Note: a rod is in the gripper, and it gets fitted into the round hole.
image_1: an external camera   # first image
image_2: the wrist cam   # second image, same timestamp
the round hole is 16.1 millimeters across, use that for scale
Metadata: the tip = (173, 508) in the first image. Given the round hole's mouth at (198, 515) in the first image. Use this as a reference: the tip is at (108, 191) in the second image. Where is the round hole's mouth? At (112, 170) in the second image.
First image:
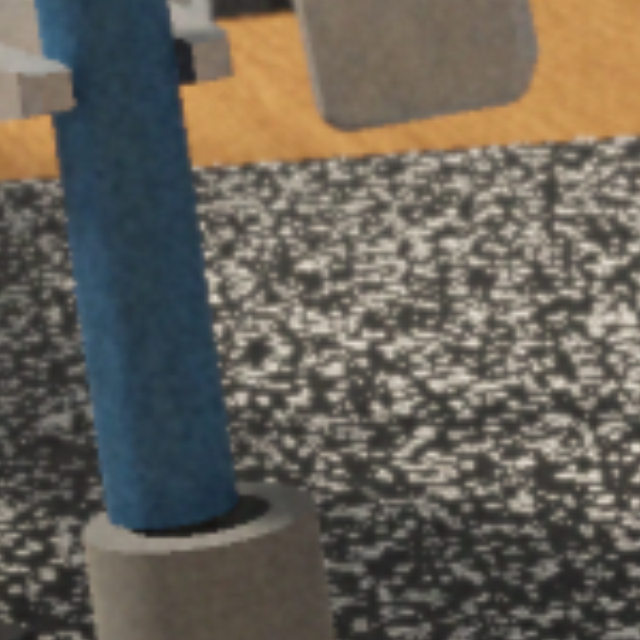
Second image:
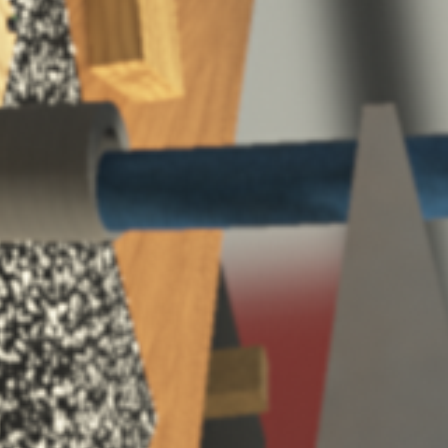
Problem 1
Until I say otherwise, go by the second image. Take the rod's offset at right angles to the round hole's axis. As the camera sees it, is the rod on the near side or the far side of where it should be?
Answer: the near side

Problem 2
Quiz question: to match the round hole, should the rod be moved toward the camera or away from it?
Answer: Away from it

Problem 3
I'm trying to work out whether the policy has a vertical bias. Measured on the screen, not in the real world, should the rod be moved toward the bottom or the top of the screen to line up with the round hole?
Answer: Top

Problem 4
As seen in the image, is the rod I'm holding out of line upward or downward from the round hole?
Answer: downward

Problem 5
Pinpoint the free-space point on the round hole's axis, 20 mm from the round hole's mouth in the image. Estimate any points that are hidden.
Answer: (217, 166)

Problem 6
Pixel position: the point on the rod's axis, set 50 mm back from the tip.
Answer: (386, 179)

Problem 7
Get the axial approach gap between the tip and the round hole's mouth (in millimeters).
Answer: 0.1 mm

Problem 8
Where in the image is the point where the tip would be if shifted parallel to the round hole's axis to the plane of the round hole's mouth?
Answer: (108, 191)

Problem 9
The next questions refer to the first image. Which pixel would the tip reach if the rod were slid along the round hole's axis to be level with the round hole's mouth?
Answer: (173, 510)
